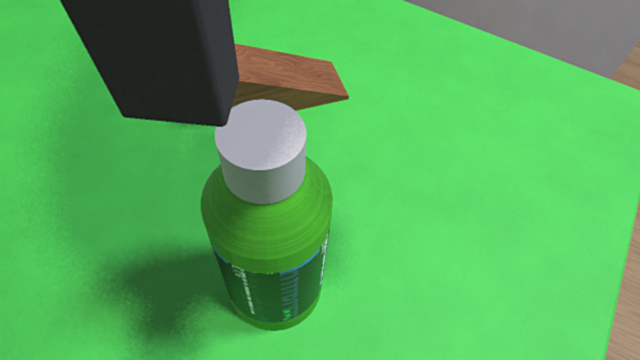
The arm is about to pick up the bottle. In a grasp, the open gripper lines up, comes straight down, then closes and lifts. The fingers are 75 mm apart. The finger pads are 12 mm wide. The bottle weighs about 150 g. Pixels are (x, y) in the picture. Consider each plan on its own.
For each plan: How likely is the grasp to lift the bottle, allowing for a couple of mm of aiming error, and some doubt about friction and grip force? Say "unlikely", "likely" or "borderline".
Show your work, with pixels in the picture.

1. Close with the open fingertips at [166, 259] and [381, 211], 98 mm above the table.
Way in: clear.
The fingers overlap it by 31 mm from their tips.
They meet a corner or a slope.
That's too steep for friction to hold.
Answer: unlikely

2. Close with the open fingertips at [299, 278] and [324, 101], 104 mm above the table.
Way in: clear.
The fingers overlap it by 25 mm from their tips.
They meet a corner or a slope.
That's too steep for friction to hold.
Answer: unlikely

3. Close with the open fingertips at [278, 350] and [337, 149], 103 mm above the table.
Way in: clear.
The fingers overlap it by 2 mm from their tips.
They only catch its edge, so the first finger pushes it aside.
Answer: unlikely
